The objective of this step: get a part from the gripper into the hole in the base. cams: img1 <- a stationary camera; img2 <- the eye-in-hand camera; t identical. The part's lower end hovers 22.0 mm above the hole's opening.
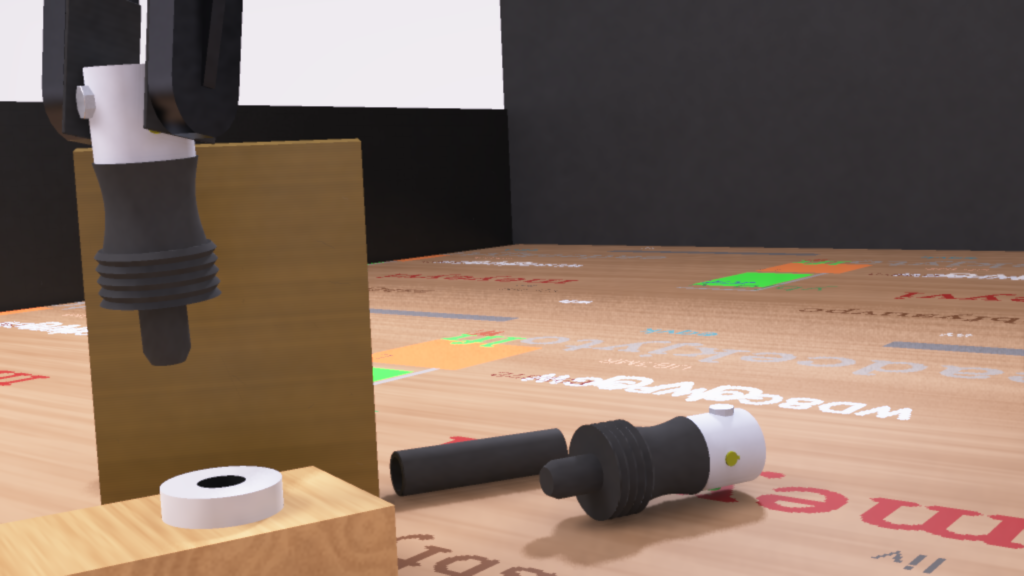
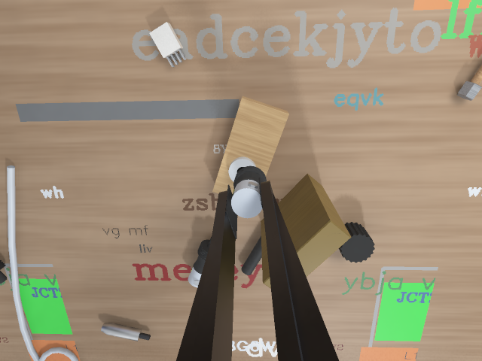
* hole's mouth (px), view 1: x=221, y=481
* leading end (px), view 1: x=168, y=361
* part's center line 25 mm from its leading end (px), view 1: x=152, y=223
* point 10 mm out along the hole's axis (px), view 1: x=217, y=427
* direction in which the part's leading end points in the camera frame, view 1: [0.06, 0.98, 0.18]
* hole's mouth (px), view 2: x=242, y=172
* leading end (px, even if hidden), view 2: x=251, y=176
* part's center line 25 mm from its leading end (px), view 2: x=249, y=187
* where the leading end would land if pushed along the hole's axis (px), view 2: x=251, y=166
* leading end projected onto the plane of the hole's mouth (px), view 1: x=177, y=481
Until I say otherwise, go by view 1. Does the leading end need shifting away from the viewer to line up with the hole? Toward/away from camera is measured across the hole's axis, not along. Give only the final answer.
no
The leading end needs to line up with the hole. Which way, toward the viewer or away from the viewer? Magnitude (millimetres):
toward, 3.2 mm
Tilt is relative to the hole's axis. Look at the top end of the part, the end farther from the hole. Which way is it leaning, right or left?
Left
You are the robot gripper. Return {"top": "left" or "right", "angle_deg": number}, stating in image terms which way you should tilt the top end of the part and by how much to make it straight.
{"top": "right", "angle_deg": 2}
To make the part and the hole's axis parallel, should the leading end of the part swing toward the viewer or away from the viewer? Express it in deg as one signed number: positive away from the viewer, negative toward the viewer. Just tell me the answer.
-4
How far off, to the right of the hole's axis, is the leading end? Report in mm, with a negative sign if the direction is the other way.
-7.7
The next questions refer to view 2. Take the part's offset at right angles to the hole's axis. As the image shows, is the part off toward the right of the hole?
Yes
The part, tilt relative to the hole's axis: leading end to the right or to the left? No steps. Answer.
right
